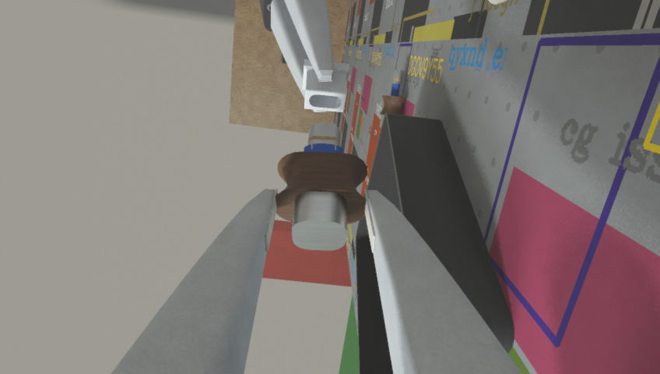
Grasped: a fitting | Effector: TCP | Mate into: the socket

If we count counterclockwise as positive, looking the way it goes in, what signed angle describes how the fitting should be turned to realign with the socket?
-5°

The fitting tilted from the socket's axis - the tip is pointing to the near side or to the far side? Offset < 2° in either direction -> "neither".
neither

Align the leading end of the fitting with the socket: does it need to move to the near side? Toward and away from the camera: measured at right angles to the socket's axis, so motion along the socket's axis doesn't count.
yes

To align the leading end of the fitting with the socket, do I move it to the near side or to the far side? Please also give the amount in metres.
0.0027 m to the near side

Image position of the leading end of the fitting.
[324, 127]

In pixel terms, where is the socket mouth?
[325, 101]

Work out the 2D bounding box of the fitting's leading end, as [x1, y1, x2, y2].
[312, 123, 337, 131]

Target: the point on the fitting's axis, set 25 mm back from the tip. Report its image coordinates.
[322, 168]

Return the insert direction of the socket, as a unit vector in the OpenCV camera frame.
[-0.01, -0.78, 0.63]

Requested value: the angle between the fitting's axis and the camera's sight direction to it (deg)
43

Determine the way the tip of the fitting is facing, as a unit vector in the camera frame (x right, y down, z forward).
[0.02, -0.78, 0.62]

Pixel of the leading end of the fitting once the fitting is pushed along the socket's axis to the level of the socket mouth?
[325, 106]

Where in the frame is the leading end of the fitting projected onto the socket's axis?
[325, 123]

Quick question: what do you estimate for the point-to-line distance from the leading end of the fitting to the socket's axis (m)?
0.0027
